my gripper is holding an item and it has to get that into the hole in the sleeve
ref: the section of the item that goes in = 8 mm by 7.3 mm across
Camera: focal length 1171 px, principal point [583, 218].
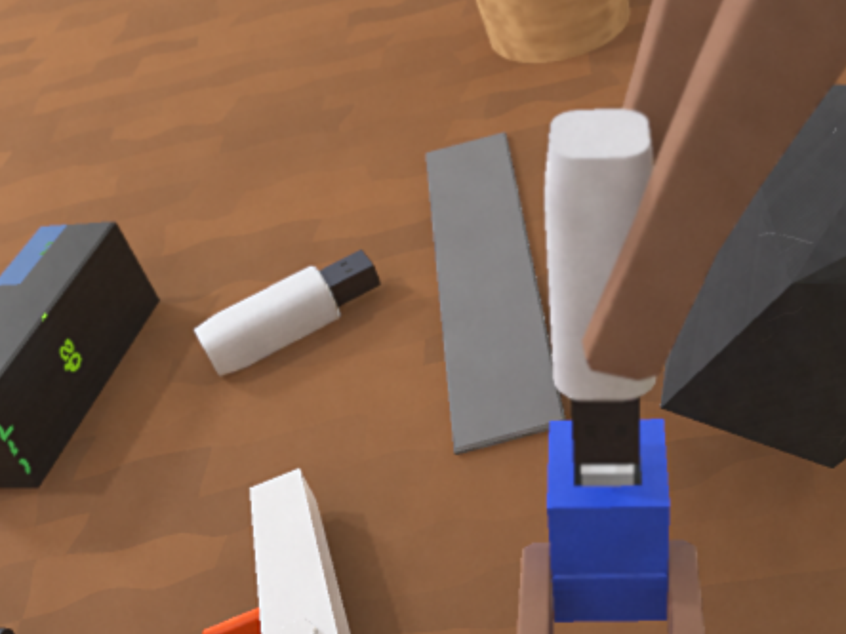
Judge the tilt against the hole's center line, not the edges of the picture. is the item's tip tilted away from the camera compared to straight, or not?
no
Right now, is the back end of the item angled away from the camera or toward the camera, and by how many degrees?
Away from the camera, 6 degrees
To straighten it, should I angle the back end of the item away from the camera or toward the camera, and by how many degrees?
Toward the camera, 6 degrees
